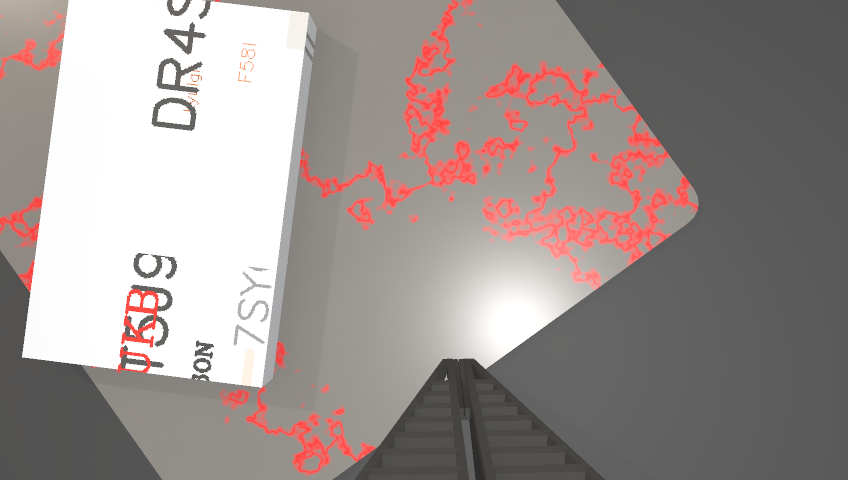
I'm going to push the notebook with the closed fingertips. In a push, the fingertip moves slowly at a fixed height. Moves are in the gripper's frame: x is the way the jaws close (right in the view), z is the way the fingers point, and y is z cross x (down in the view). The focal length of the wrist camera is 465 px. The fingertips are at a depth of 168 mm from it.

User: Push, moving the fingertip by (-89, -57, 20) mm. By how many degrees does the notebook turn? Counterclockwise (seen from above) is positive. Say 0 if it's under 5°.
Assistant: 0
